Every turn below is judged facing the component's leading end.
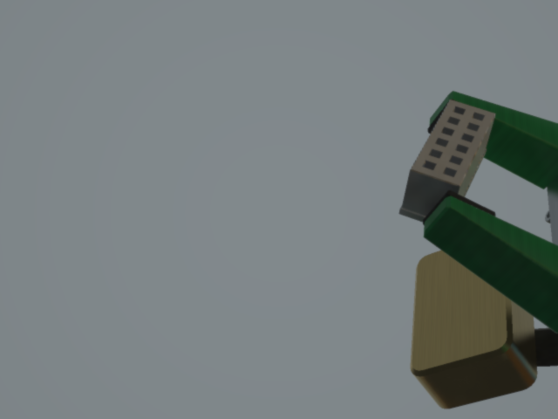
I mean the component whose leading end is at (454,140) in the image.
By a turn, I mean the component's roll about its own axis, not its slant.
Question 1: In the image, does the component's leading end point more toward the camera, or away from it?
toward
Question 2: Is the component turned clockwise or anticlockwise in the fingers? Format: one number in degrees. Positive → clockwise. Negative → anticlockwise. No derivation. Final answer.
16
